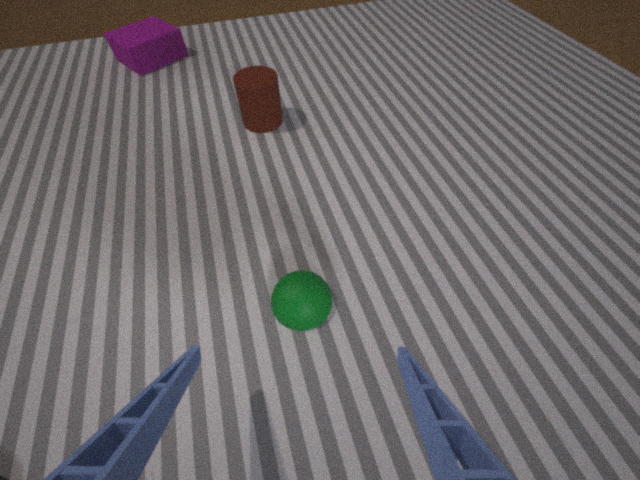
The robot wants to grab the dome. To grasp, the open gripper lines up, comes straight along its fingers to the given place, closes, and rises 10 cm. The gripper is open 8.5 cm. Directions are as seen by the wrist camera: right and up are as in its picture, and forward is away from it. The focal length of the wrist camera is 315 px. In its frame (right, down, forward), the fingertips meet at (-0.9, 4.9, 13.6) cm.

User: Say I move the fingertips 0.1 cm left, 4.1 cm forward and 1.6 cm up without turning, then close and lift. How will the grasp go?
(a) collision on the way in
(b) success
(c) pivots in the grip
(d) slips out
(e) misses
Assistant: d

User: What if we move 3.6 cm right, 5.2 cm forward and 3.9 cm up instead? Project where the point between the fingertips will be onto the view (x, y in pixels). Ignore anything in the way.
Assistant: (365, 257)

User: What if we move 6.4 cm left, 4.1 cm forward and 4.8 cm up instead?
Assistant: (190, 241)

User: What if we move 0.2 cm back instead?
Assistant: (298, 355)

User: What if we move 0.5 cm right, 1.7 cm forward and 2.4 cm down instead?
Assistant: (310, 390)

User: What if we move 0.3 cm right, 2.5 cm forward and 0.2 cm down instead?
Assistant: (307, 339)

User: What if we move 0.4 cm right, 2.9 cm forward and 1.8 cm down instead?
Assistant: (311, 368)
